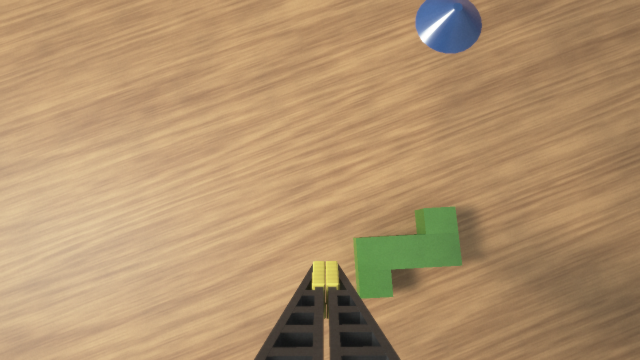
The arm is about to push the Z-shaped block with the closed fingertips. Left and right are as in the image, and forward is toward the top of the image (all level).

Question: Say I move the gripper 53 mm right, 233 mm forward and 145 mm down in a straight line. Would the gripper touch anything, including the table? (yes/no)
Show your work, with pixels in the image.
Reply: Path of the gripper's tip: (325, 277) to (378, 11)
Height above the table: 122 mm to -23 mm
After 228 mm, a finger hits the table at (374, 45).
Answer: yes
